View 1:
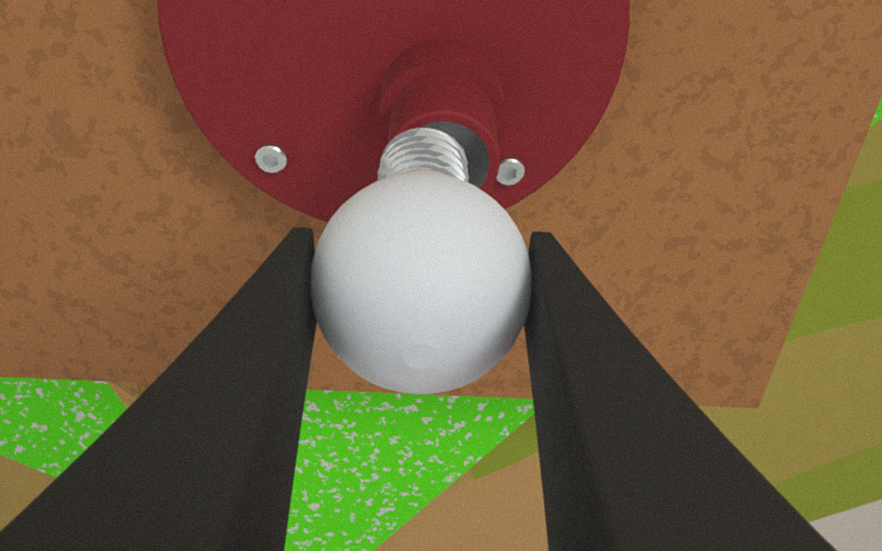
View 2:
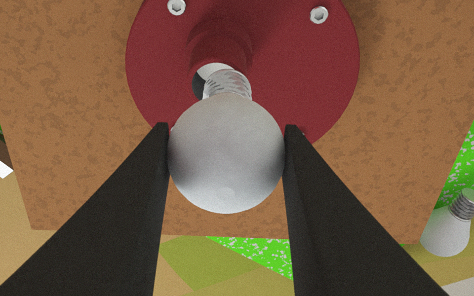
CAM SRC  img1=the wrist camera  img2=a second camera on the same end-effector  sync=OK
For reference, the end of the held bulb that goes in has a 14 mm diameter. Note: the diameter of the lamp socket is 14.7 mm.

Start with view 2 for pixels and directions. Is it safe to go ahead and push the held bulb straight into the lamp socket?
No. Shift the held bulb 3 mm left. Then guide it straight in.
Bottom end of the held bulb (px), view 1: [423, 165]
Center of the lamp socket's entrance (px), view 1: [443, 164]
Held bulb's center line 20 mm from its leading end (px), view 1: [422, 235]
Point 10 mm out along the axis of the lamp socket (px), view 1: [443, 196]
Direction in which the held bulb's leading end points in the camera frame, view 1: [-0.01, -0.59, 0.81]
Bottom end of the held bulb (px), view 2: [227, 88]
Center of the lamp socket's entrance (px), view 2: [216, 85]
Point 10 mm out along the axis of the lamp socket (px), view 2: [215, 103]
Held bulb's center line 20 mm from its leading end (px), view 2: [226, 127]
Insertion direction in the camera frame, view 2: [-0.01, -0.61, 0.79]
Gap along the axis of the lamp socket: 1 mm
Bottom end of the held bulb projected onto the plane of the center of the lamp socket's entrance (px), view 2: [227, 86]
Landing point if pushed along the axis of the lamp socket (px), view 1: [423, 161]
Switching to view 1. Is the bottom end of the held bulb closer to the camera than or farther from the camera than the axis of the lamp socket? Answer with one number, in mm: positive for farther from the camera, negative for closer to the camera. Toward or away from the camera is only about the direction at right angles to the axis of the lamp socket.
0
